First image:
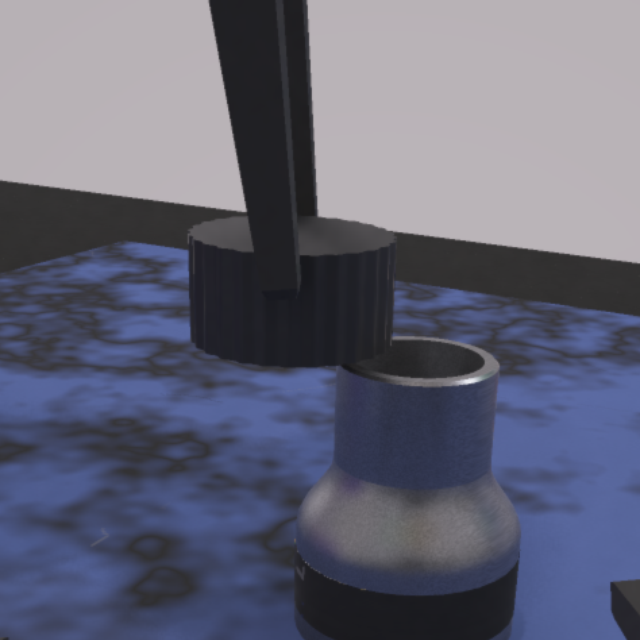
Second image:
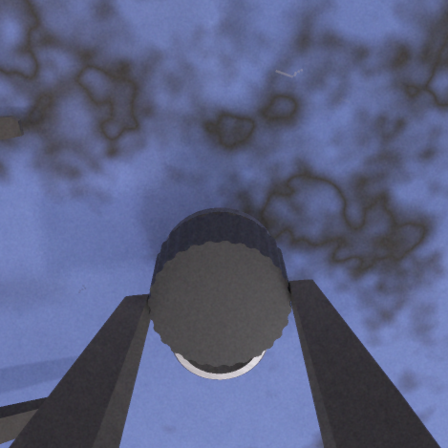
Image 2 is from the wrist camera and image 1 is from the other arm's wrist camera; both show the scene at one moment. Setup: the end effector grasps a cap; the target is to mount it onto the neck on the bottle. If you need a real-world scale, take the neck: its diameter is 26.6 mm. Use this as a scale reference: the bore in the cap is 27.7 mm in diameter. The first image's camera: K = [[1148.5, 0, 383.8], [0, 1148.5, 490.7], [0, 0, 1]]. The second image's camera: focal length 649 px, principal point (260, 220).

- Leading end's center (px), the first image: (291, 338)
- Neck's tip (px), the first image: (417, 357)
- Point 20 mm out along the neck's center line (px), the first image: (425, 234)
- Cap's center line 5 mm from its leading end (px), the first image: (292, 308)
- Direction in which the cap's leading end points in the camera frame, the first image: [-0.04, 0.92, 0.40]
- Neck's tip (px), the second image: (219, 339)
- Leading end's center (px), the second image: (220, 272)
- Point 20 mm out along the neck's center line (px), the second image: (219, 385)
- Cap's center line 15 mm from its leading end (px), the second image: (220, 302)
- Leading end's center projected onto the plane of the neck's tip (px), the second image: (220, 269)
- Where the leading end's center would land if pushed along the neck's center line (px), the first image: (291, 348)
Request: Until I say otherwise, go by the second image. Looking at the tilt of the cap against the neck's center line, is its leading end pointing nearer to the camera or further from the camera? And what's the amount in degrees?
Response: 0°
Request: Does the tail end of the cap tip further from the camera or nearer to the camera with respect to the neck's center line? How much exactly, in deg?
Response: 0°
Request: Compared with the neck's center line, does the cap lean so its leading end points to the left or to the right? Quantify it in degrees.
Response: 0°
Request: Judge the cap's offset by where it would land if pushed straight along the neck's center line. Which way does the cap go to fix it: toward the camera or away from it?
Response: Away from the camera, 20.8 mm.
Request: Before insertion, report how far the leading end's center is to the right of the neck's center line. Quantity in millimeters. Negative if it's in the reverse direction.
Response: +0.1
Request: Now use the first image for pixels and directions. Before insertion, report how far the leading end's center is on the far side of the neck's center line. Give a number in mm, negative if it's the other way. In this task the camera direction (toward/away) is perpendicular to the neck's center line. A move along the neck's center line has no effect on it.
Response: +2.7
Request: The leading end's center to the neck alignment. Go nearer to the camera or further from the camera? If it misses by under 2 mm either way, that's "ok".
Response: Nearer
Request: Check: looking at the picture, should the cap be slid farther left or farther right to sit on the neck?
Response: Farther right
